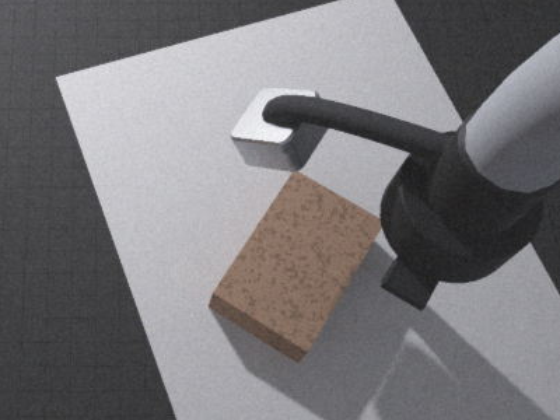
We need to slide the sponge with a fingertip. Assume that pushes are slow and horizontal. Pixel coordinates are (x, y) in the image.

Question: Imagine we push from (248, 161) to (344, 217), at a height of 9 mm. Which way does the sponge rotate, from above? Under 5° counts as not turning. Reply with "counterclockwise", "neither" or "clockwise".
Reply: clockwise
